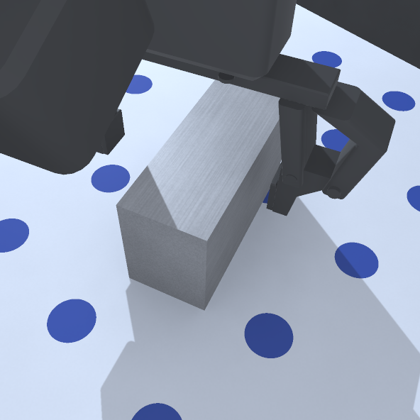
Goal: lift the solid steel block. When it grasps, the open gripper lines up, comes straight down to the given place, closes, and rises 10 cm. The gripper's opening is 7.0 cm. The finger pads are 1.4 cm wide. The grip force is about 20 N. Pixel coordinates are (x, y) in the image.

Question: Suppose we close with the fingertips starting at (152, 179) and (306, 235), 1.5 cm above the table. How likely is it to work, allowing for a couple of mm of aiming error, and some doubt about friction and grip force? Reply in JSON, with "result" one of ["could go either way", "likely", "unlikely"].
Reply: {"result": "likely"}
